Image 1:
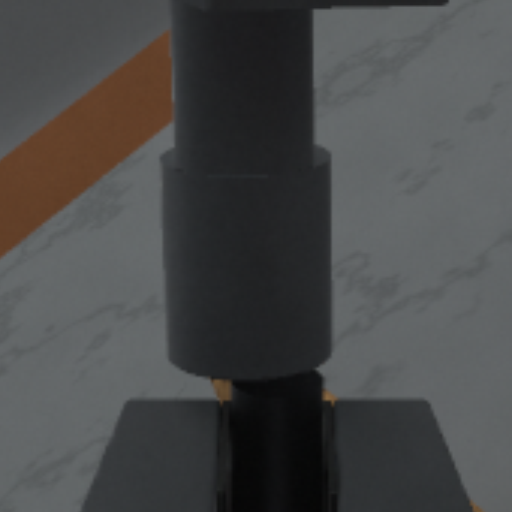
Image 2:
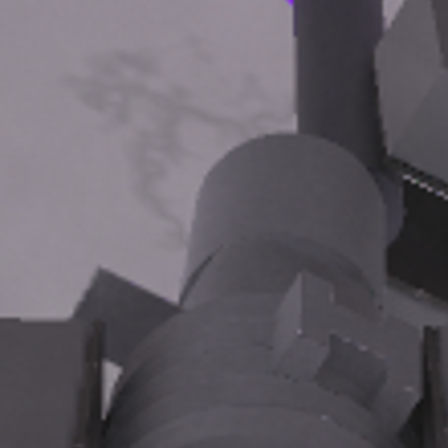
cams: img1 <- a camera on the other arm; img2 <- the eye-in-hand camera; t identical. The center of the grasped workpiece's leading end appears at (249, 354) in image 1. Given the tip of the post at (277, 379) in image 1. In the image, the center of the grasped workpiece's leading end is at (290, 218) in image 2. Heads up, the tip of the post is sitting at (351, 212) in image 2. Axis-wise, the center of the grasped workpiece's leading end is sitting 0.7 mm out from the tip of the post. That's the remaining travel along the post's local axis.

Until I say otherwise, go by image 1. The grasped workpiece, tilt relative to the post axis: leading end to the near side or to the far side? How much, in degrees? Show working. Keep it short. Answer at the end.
If it were straight, the grasped workpiece would be seen about 68° from end-on
It's seen about 71° from end-on
Its rear end leans 71 - 68 = 3° to the far side, so its leading end points to the near side
Answer: 3 degrees to the near side

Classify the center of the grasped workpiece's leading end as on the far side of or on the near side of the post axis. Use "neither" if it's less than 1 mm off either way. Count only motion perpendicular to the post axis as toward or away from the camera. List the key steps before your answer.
Image 1: leading end at (249, 354), post at (277, 379)
Image 2: leading end at (290, 218), post at (351, 212)
Let g be the gap along the axis, d the offset away from image 1's camera, and s the offset to the right in image 1
s ≈ -2.5 mm
In image 1 it looks 2.3 mm out along the axis: 0.92 g + 0.38 d = 2.3
In image 2 it looks -4.9 mm across the axis (right is positive): -0.85 d + 0.53 s = -4.9
Solving: g = 0.8 mm, d = 4.2 mm
Answer: Far side

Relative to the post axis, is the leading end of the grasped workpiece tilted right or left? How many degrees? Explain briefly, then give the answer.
Leading end at (249, 354)
20 mm back along its center line: (244, 139)
If it were straight, that would be at (248, 141)
The difference has a component of 3.7 px left
At about 11.41 px/mm, that's 3.7 / 11.41 = 0.3 mm
Its rear end leans asin(0.3 / 20) = 1° that way, so its leading end points right
Answer: 1 degree right

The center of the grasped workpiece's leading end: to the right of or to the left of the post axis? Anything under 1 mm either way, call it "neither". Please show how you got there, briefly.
Leading end at (249, 354), post at (277, 379)
Gap along the axis ≈ 0.7 mm
Pushed straight on, it lands at (249, 362)
Its miss has a component of 27.4 px left
Scale that way ≈ 11.06 px/mm
Offset = 27.4 / 11.06 = 2.5 mm
Answer: Left
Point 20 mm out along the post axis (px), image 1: (277, 163)
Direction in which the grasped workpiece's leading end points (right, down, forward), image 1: [0.02, 0.94, 0.34]
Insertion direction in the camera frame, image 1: [0.00, 0.92, 0.38]
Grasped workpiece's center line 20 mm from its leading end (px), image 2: (278, 336)
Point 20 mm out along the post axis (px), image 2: (359, 332)
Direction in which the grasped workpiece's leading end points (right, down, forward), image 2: [0.01, -0.46, 0.89]
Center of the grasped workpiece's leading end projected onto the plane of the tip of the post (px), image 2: (290, 214)
